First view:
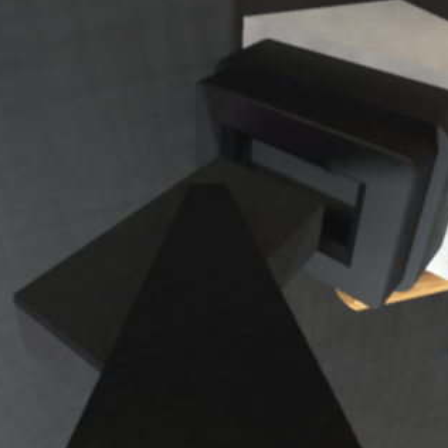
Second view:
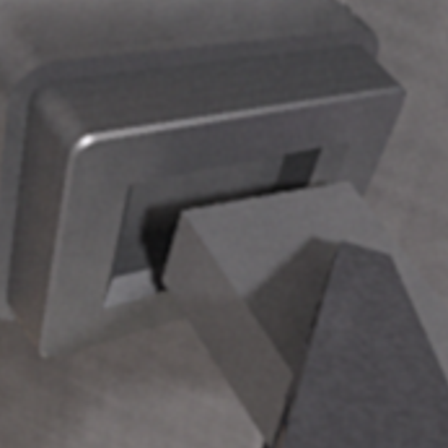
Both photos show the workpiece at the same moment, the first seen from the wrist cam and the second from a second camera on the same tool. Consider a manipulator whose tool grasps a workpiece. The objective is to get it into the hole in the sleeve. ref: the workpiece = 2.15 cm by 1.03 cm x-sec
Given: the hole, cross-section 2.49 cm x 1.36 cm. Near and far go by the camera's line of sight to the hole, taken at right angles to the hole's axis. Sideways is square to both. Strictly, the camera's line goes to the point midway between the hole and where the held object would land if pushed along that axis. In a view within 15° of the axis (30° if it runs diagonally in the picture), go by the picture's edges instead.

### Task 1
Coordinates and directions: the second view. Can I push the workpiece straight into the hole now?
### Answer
No. Swing the workpiece's rear end 3° right, pivoting on its leading end. Shift the workpiece 0.0019 m left. Then push it straight in.
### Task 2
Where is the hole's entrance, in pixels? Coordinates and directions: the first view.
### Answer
(283, 192)
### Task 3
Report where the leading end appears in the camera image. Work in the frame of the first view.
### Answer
(267, 200)
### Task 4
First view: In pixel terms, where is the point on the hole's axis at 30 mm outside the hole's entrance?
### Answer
(161, 291)
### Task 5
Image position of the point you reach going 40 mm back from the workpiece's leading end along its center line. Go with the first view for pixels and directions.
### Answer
(94, 349)
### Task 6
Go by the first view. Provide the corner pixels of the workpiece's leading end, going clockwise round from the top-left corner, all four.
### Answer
(222, 158), (323, 201), (316, 244), (221, 199)
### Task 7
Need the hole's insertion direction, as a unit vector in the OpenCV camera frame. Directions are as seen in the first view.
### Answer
[0.66, -0.41, 0.63]
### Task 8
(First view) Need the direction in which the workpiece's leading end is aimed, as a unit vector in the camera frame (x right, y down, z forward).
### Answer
[0.62, -0.41, 0.67]
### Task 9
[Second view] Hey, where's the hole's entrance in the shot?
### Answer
(230, 222)
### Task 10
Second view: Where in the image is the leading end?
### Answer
(255, 226)
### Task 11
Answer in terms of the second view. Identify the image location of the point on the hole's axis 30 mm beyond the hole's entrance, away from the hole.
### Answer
(389, 421)
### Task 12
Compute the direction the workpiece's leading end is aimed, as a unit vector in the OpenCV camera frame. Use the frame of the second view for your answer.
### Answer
[-0.55, -0.74, 0.39]
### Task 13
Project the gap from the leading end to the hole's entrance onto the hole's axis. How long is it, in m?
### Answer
0.0023 m
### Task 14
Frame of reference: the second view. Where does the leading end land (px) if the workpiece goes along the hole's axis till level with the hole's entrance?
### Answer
(244, 212)
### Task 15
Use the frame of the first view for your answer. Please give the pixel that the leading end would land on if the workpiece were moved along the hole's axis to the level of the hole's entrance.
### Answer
(275, 194)
